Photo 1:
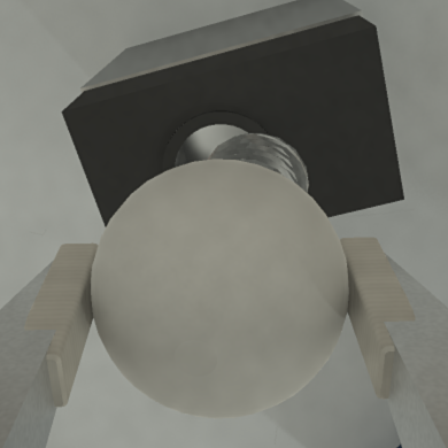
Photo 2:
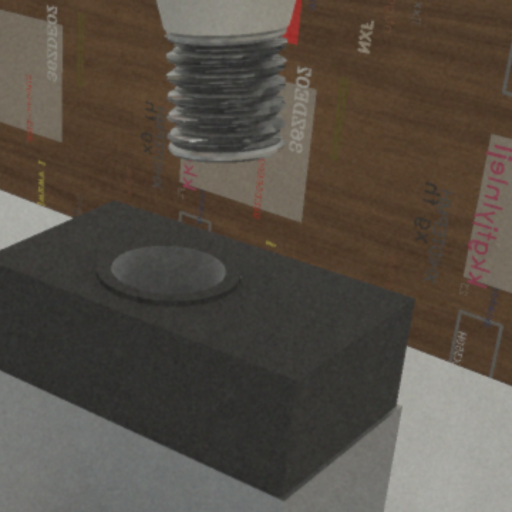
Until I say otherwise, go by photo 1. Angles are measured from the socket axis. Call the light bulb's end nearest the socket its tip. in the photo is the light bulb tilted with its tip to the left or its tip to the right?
right
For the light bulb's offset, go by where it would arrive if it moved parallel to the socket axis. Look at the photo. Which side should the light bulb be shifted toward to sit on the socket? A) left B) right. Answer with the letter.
A
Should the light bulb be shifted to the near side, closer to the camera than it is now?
No
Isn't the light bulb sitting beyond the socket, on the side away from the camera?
No
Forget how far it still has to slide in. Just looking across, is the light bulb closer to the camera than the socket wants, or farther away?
closer
